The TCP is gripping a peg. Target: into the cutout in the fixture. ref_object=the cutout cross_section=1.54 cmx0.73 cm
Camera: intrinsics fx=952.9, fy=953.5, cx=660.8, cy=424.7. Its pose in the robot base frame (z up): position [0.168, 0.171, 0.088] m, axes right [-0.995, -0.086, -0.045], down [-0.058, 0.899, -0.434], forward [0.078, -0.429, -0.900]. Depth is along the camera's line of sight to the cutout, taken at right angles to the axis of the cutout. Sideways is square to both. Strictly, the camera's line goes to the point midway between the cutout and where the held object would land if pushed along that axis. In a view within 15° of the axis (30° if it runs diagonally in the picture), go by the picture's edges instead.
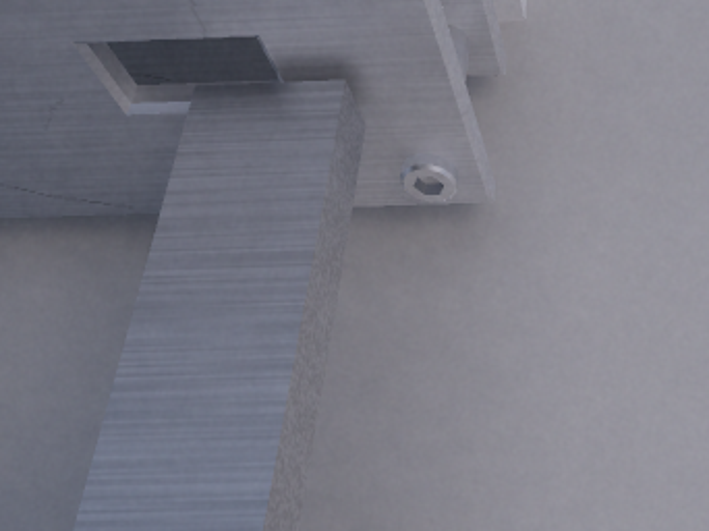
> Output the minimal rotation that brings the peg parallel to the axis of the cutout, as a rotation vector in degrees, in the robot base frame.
[0, 0, 0]
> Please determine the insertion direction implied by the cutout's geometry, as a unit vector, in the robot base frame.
[0.09, -1.00, 0.00]
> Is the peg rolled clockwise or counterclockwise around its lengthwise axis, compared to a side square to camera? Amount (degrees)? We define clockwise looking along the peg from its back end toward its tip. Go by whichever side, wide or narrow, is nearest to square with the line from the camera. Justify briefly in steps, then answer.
Across its tip, its midline runs from [209, 108] to [356, 103]
Square to the camera, that would run from [201, 80] to [358, 129]
So it's rolled about 30° counterclockwise
Answer: 30° counterclockwise
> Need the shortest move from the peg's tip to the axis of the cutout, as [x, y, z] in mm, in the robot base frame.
[7.9, 0.7, 2.5]
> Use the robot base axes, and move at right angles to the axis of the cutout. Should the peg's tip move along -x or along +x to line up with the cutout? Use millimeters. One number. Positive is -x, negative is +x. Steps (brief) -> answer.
Move right ≈ -8.0 mm, along [-0.83, -0.07, -0.55]
Move to the far side ≈ 2.2 mm, along [0.55, 0.05, -0.84]
x: -8.0 × -0.83 + 2.2 × 0.55 = 7.8 mm
Answer: -7.8
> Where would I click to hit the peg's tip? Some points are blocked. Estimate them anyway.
[282, 105]
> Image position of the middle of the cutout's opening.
[189, 77]
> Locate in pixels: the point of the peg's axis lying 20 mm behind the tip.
[243, 285]
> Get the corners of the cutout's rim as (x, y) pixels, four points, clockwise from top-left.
[84, 49], [254, 42], [287, 103], [129, 109]
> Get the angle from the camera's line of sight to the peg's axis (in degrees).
49
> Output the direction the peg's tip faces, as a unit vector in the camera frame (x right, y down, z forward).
[-0.01, -0.90, 0.43]
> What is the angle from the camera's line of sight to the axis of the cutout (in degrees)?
49
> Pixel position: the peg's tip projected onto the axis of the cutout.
[186, 88]
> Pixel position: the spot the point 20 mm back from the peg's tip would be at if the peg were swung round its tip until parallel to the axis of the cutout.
[242, 285]
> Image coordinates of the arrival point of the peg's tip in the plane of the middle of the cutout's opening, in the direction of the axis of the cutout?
[285, 94]
